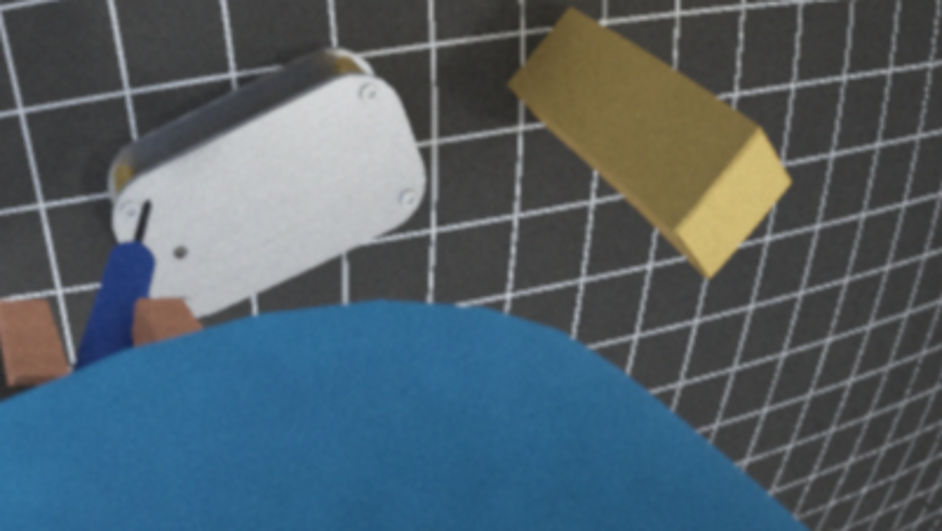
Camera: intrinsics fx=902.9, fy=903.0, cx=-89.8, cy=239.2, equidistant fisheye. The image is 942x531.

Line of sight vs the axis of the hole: 31°

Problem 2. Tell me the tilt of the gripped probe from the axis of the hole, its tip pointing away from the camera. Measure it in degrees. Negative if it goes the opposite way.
4
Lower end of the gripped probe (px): (149,199)
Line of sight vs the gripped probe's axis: 26°

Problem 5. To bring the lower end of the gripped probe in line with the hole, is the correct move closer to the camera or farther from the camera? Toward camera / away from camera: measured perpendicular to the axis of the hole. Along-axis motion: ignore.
Farther

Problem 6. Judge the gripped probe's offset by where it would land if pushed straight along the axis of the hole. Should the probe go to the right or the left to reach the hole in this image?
The right

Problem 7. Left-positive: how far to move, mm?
-3.8 mm
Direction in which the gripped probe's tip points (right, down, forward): [0.34, -0.46, 0.82]
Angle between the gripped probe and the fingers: 21°
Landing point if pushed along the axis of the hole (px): (144,179)

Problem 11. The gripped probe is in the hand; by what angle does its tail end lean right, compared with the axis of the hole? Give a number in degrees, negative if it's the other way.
-11

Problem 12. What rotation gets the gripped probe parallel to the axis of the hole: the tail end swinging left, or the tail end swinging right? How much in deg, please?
Right, 11°
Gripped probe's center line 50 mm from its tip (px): (109,342)

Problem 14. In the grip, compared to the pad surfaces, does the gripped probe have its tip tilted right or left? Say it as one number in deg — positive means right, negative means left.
19
